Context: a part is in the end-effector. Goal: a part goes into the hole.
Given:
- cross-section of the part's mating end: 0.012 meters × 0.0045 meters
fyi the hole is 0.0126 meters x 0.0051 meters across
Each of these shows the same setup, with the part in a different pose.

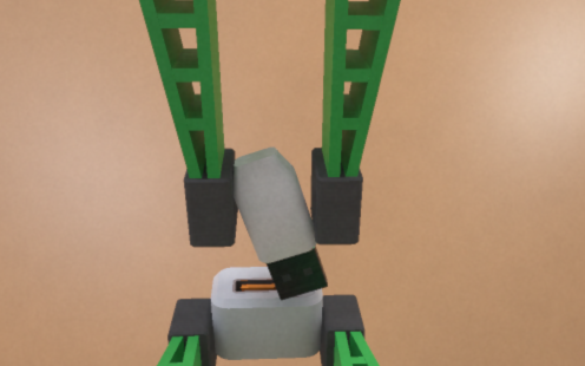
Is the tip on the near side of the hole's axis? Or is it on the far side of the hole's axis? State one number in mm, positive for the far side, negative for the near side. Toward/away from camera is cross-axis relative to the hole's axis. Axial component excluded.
-6.1
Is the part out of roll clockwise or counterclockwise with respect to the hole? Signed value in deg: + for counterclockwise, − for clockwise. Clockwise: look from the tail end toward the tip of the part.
0
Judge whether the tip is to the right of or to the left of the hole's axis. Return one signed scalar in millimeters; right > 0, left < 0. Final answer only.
10.8
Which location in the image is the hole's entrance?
(260, 285)
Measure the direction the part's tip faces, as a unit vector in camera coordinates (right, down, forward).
[0.29, 0.84, 0.45]
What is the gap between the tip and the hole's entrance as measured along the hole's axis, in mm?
2.8 mm

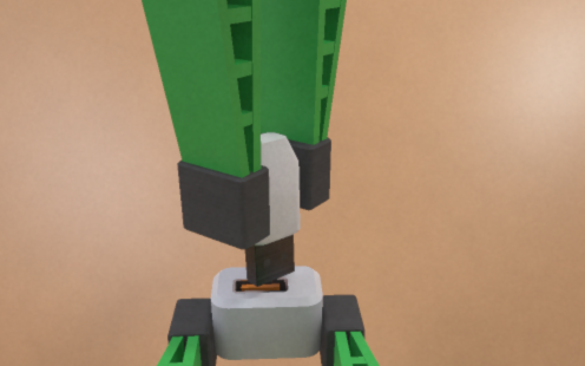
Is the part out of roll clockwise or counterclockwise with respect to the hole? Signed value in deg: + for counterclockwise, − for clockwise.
37
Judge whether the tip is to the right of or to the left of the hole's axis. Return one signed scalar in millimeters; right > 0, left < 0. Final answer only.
2.8
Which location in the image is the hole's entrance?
(260, 285)
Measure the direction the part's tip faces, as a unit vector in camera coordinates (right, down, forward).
[0.01, 0.90, 0.43]
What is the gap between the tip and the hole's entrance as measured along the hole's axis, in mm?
2.7 mm
